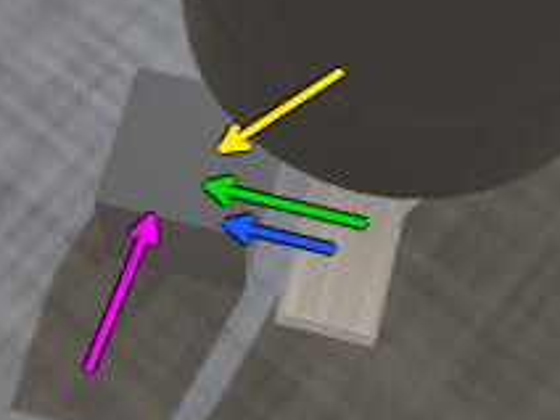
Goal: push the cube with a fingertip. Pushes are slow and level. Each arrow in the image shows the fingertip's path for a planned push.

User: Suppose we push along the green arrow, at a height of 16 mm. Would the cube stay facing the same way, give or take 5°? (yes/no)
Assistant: yes
